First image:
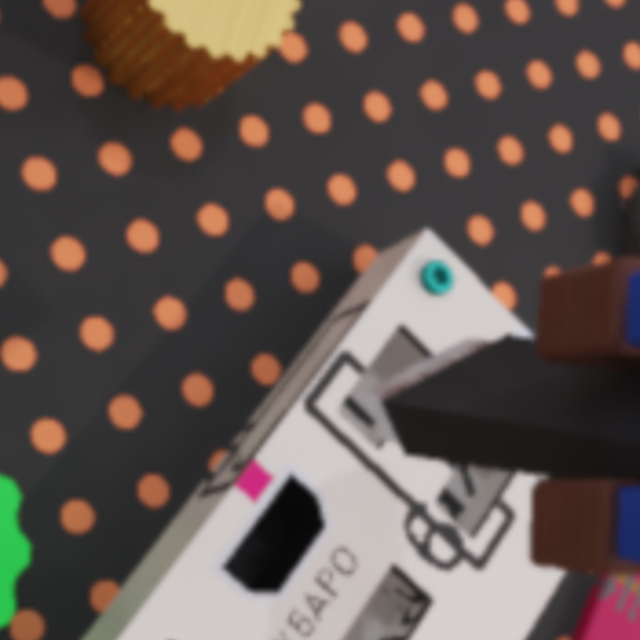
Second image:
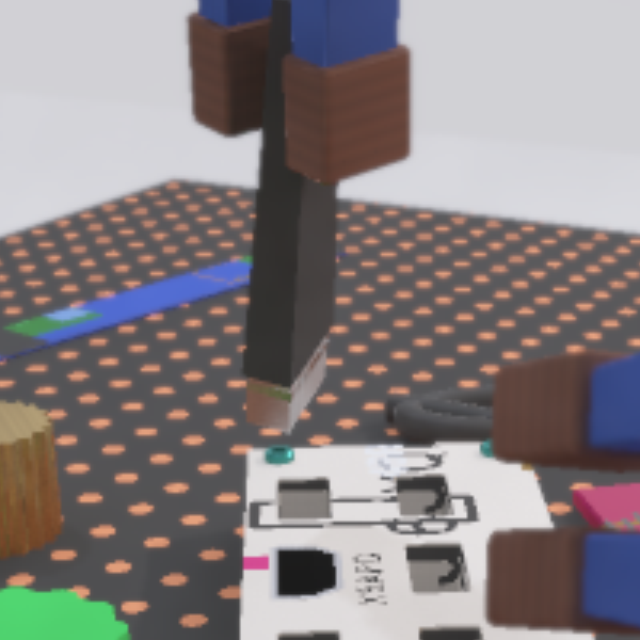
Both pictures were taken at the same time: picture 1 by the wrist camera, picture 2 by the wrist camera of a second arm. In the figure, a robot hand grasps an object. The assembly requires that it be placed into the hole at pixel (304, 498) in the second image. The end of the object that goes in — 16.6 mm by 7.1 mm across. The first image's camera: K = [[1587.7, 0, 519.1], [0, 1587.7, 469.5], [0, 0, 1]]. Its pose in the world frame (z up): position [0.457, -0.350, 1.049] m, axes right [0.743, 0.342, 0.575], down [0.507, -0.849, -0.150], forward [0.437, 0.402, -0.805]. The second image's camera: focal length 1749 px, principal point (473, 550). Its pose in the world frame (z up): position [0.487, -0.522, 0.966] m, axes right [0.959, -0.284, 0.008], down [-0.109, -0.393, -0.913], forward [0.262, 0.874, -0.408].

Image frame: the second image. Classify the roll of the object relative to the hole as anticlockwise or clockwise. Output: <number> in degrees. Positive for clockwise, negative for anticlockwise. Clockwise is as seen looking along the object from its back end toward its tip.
21

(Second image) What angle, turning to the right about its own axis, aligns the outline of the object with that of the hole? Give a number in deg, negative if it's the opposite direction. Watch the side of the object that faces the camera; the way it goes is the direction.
21

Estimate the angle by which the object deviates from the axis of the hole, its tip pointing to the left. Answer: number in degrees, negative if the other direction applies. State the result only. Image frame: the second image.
4

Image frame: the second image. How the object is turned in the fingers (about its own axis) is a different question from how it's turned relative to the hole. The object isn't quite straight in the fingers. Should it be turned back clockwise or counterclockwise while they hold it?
It should be turned back clockwise, 31 degrees.

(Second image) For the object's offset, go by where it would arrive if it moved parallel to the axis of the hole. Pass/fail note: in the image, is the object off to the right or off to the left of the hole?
Off to the left

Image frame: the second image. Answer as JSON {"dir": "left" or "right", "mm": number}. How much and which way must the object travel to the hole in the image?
{"dir": "right", "mm": 2.4}

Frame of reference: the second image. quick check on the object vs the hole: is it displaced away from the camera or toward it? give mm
toward the camera, 8.1 mm

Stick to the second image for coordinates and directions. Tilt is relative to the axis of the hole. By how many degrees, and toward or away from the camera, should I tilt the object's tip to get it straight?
16 degrees, toward the camera.

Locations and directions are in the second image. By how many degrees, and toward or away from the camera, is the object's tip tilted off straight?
16 degrees, away from the camera.
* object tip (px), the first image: (423, 388)
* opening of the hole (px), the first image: (390, 385)
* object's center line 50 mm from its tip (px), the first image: (622, 421)
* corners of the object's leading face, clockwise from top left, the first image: (363, 392), (462, 339), (481, 385), (384, 438)
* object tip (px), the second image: (285, 401)
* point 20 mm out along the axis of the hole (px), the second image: (300, 385)
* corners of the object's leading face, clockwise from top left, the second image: (283, 370), (322, 380), (288, 433), (247, 422)
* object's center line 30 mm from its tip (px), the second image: (295, 235)
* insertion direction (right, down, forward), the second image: [-0.01, 0.91, 0.41]
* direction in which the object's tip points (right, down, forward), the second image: [-0.11, 0.76, 0.64]
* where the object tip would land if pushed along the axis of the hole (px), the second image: (290, 517)
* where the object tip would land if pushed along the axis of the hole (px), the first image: (349, 415)
